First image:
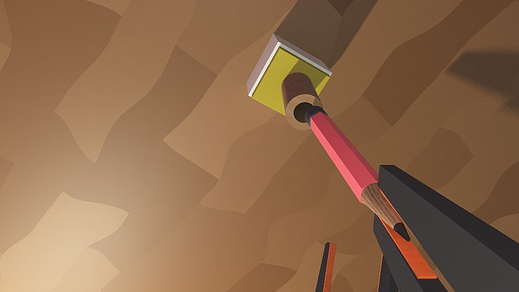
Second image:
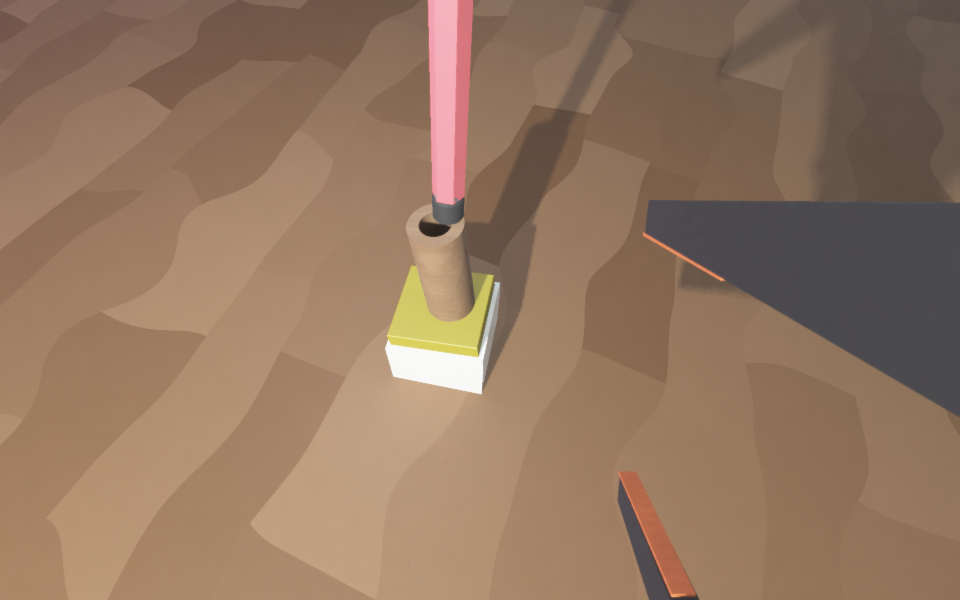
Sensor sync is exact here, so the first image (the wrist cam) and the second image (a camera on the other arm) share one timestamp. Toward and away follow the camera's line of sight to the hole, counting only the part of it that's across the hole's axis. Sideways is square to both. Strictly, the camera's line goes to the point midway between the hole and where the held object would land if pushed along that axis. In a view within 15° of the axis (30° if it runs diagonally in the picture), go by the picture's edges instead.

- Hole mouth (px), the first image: (304, 112)
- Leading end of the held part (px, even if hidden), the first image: (314, 114)
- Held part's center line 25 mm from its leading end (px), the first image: (329, 134)
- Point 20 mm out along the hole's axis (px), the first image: (309, 127)
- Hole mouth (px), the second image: (435, 224)
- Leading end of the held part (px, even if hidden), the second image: (448, 216)
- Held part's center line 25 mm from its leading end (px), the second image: (448, 153)
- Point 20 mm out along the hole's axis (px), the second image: (425, 178)
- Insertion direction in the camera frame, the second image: [0.08, 0.57, 0.82]
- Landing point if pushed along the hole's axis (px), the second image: (449, 221)
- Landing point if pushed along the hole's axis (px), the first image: (313, 113)

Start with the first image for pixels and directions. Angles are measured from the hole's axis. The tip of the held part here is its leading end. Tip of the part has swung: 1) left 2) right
1

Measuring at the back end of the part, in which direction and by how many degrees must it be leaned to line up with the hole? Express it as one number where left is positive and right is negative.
+7°

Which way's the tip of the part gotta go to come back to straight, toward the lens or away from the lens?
Away

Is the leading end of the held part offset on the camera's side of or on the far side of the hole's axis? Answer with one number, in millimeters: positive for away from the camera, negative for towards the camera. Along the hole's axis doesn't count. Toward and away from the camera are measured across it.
2.0

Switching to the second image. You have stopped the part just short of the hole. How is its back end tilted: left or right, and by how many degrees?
Right, 8°

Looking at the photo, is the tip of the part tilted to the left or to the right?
To the left.
